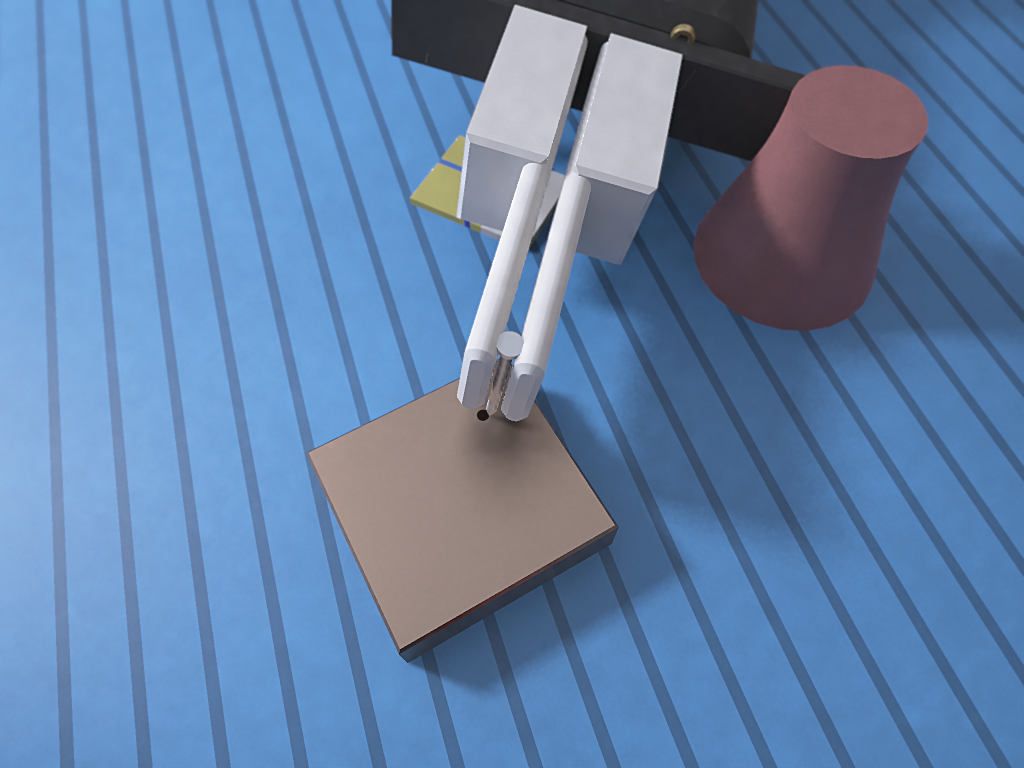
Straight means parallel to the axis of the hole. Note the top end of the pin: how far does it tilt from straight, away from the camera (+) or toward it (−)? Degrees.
-3°
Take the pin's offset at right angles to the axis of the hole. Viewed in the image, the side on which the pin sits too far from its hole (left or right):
Right
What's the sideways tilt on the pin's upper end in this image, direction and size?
Right, 8°
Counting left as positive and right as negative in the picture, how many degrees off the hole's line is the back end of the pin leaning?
-8°
